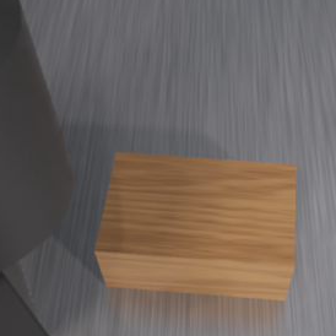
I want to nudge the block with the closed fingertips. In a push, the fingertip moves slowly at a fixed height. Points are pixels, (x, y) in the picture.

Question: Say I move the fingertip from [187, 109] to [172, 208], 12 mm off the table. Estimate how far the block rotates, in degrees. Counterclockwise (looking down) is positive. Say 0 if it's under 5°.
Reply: 25
